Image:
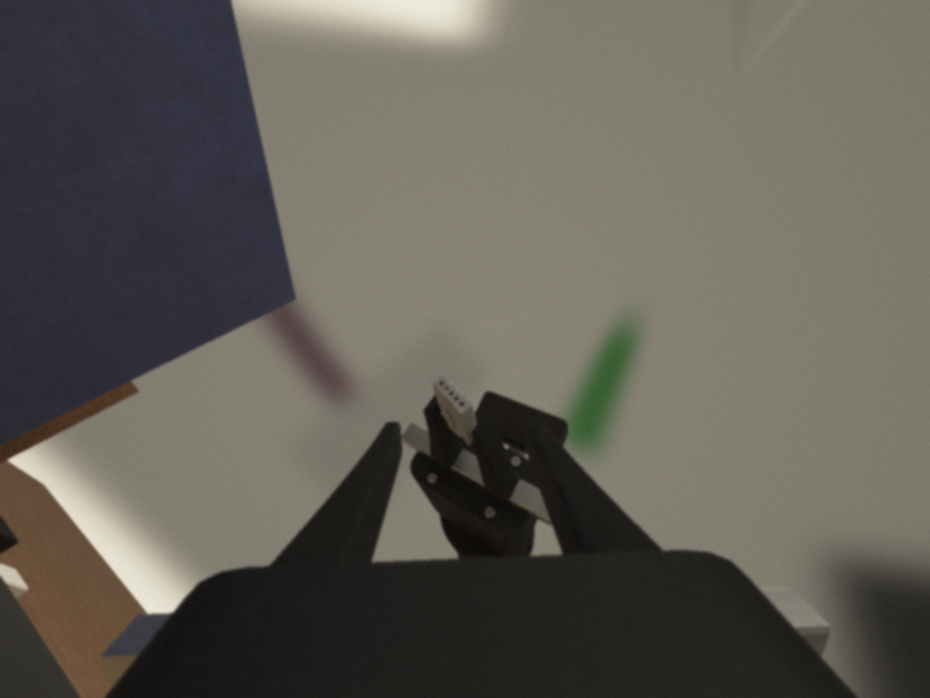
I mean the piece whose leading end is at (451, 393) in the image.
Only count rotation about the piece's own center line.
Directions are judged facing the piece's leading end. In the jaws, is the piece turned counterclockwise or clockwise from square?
Clockwise
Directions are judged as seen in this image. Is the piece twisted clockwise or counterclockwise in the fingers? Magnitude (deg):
Clockwise, 20°
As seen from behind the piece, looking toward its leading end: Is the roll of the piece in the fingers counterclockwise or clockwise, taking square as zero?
Counterclockwise
